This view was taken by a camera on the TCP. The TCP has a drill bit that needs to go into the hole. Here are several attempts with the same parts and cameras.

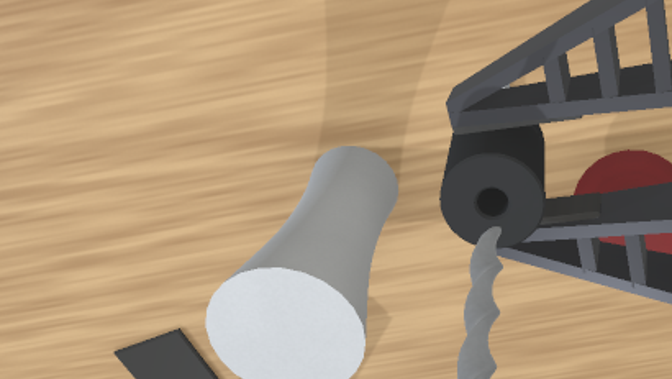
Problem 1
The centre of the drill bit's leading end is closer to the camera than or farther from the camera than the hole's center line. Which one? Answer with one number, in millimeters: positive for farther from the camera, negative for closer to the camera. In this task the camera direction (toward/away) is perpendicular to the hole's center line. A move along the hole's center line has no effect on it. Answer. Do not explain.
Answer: 0.0
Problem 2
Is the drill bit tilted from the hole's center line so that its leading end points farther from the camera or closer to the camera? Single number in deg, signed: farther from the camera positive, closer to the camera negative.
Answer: 0
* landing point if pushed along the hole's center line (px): [492, 203]

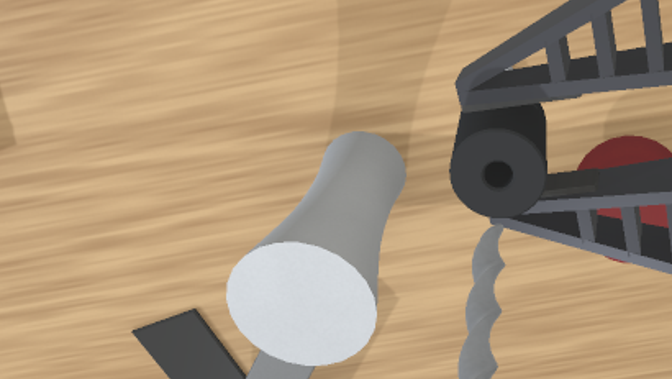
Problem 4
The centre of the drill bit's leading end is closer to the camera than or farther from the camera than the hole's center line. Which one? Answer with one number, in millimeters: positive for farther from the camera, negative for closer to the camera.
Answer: -1.5
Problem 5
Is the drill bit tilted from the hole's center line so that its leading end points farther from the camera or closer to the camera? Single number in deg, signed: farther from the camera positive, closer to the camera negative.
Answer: -1
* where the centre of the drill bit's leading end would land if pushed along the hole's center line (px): [498, 167]

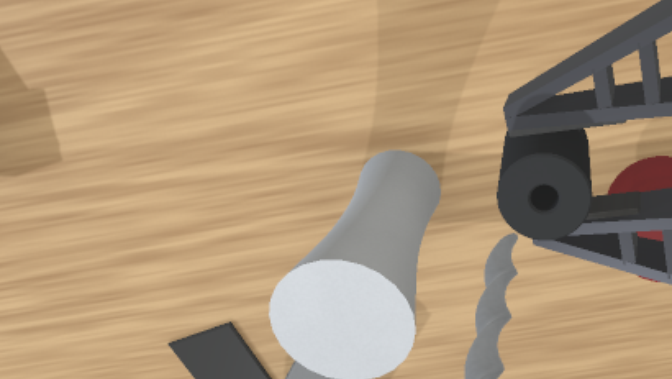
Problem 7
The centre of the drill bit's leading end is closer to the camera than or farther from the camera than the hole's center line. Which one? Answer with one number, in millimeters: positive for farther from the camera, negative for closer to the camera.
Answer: -3.7
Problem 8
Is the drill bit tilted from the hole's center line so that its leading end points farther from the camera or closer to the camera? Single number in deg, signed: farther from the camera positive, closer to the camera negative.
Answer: 1
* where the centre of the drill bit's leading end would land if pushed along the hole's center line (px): [513, 175]

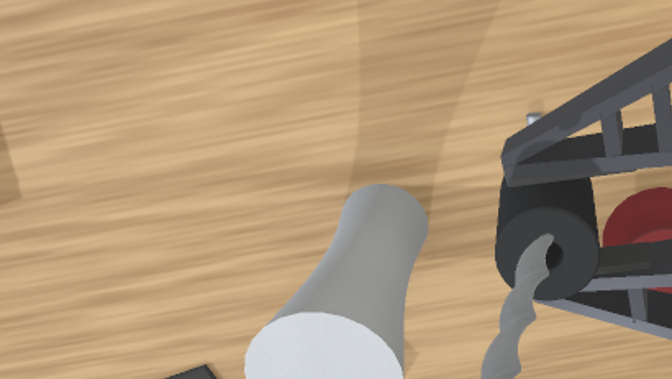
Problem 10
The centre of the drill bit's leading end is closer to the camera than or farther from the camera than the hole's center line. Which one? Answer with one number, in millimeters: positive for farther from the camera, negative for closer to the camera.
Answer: -5.3
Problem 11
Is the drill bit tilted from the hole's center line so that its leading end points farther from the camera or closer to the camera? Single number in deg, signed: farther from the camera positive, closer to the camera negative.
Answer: 0
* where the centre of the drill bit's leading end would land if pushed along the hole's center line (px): [541, 225]

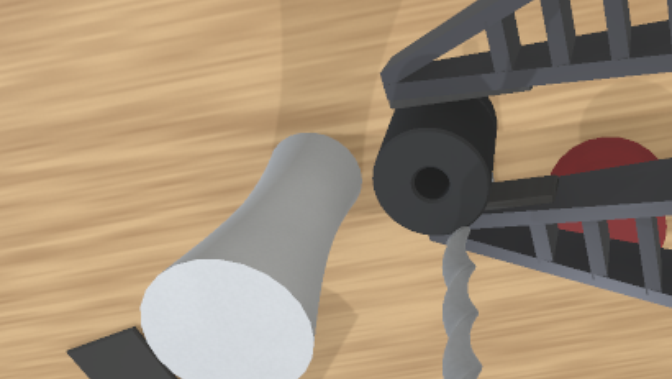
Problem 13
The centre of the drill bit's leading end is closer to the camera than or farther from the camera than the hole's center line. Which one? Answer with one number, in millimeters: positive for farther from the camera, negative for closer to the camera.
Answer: 7.1
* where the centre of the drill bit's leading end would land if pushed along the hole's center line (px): [458, 236]

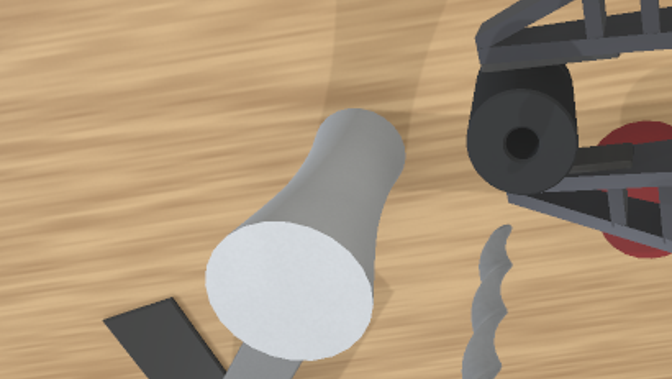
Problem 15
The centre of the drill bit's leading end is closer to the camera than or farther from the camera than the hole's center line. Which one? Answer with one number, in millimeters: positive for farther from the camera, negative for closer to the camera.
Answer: 10.7
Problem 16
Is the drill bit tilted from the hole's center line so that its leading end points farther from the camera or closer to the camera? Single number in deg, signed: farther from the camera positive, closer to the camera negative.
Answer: -1
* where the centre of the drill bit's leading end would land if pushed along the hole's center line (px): [501, 210]

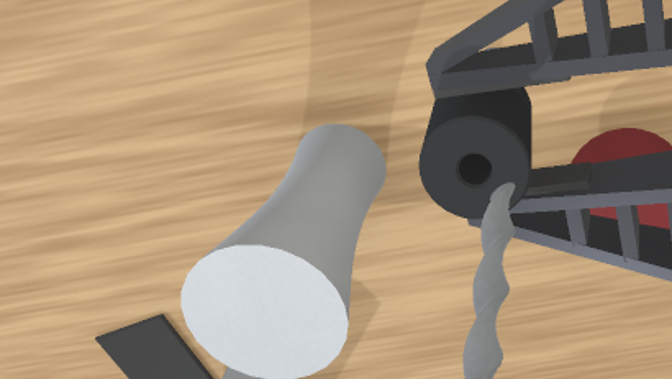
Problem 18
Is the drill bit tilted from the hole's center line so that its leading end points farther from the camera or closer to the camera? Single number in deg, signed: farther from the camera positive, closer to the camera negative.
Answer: -11
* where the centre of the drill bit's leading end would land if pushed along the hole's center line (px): [504, 170]
